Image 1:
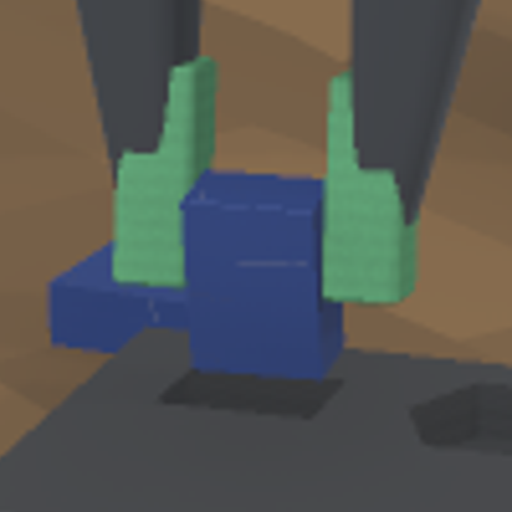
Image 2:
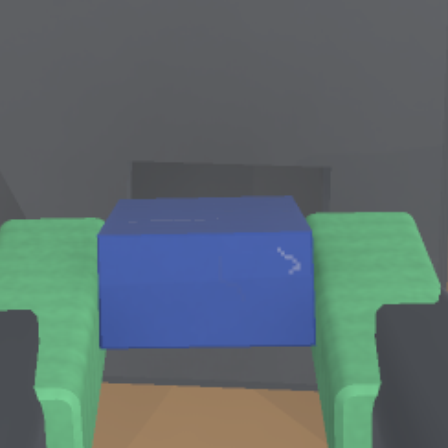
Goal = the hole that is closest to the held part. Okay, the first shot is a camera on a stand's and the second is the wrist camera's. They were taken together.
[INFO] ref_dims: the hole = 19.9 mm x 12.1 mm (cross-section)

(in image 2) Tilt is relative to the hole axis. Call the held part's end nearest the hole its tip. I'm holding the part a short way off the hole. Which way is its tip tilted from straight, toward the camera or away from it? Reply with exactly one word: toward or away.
away

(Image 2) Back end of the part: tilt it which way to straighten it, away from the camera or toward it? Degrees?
Away from the camera, 7°

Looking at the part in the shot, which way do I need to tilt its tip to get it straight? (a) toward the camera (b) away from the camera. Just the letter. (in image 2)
a

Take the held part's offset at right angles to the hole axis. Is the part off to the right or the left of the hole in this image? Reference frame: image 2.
The left

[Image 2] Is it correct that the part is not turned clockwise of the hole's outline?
Yes

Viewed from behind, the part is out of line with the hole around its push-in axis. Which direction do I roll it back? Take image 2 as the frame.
Clockwise

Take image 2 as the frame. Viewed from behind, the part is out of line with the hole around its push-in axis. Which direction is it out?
Counterclockwise
